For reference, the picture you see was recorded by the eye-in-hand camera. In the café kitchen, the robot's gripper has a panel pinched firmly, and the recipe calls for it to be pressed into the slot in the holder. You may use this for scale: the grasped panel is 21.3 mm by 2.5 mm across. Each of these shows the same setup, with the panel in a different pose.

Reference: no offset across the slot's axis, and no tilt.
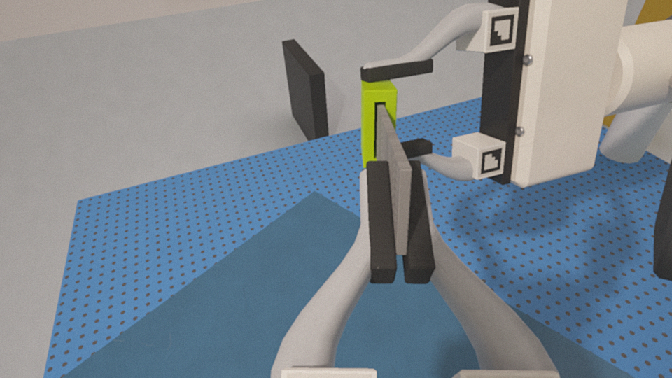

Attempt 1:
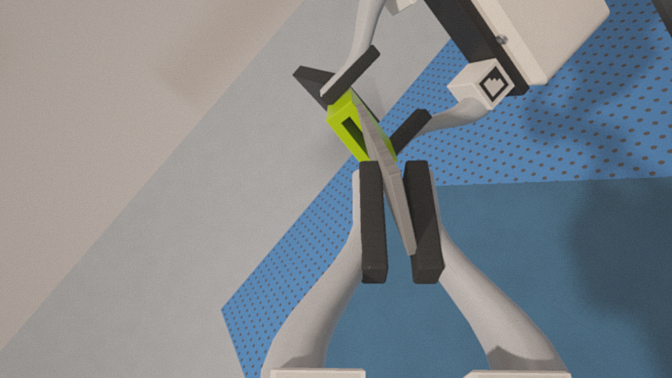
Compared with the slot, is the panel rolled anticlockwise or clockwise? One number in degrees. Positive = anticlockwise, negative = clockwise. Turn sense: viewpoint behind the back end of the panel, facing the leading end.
-23
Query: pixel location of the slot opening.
[362, 141]

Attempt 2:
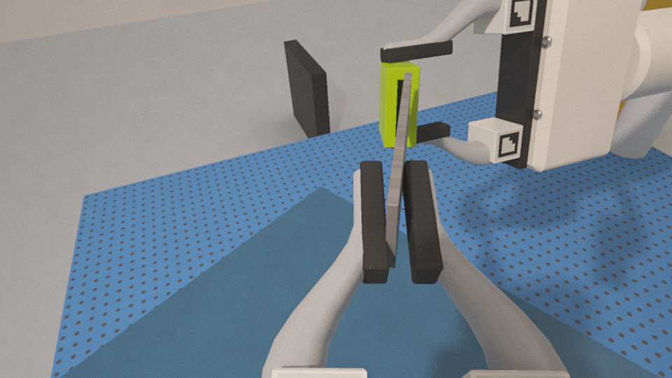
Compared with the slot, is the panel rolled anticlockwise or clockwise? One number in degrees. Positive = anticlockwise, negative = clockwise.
+1
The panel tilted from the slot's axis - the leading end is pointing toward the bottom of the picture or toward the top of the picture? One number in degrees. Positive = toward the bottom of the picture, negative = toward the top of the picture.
-17
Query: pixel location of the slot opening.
[401, 109]

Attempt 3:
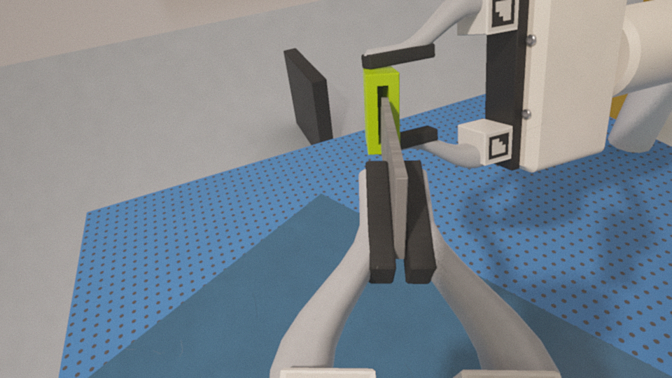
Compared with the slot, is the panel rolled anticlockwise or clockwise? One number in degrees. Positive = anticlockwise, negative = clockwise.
-1
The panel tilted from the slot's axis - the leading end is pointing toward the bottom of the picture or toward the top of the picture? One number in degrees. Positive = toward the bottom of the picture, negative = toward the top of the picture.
-5
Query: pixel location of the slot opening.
[383, 115]
